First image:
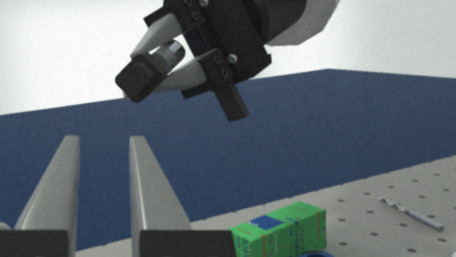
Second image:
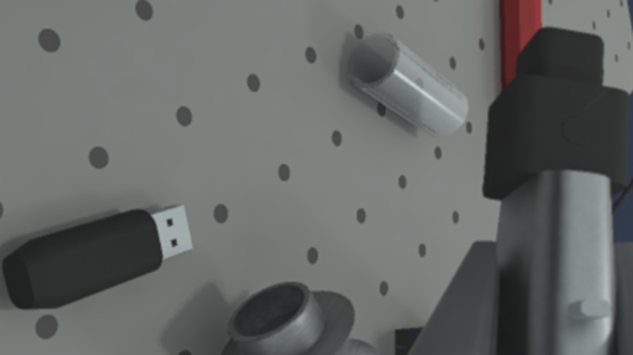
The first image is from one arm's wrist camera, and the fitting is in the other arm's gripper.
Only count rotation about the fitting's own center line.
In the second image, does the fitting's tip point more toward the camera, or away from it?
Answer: away
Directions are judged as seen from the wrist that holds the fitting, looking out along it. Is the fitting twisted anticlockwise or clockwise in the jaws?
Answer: clockwise
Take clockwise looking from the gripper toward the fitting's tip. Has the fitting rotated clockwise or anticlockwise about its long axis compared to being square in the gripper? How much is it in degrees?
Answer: 17.8° clockwise
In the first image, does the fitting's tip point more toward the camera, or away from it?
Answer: toward
